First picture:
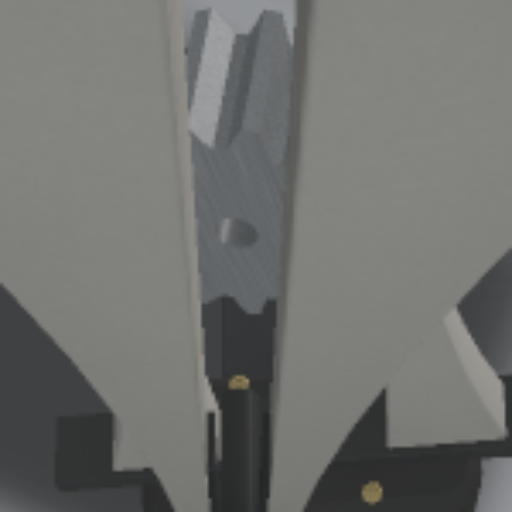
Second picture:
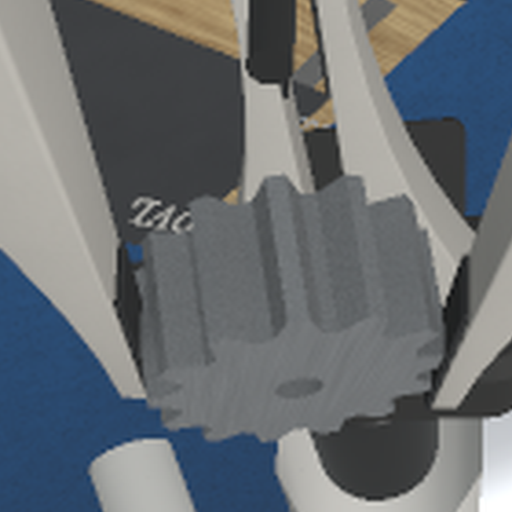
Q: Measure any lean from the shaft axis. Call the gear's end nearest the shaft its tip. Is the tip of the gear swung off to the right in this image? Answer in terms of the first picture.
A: No.

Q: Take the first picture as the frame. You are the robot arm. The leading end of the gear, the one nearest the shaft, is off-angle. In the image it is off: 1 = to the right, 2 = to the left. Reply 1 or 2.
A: 2

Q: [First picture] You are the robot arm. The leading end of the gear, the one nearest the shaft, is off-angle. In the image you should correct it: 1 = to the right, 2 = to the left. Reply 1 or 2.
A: 1

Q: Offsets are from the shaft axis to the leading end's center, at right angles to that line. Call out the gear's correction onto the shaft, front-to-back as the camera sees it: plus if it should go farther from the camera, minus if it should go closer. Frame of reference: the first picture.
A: +13.3 mm

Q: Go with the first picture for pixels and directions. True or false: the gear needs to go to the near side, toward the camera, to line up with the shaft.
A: False

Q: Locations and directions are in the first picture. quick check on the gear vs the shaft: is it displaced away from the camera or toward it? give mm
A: toward the camera, 13.3 mm

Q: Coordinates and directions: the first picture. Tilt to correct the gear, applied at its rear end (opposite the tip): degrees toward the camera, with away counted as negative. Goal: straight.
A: -3°

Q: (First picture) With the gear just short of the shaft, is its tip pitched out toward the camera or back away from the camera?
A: Back away from the camera

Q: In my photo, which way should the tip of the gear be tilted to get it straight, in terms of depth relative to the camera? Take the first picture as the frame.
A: Toward the camera
